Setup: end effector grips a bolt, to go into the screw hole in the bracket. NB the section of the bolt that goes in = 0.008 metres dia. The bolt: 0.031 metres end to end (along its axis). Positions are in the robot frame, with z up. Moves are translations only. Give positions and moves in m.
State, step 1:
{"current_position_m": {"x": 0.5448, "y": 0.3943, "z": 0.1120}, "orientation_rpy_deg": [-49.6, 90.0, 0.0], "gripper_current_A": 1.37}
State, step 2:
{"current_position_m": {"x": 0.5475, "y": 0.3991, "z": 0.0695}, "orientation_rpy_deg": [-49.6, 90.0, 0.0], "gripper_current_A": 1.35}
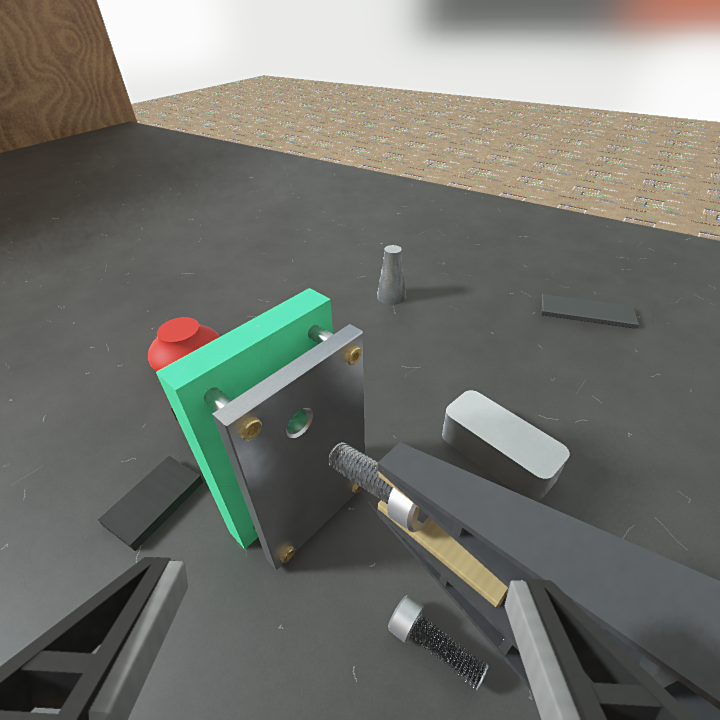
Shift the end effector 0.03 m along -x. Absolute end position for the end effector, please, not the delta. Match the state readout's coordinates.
{"x": 0.5175, "y": 0.3991, "z": 0.0695}
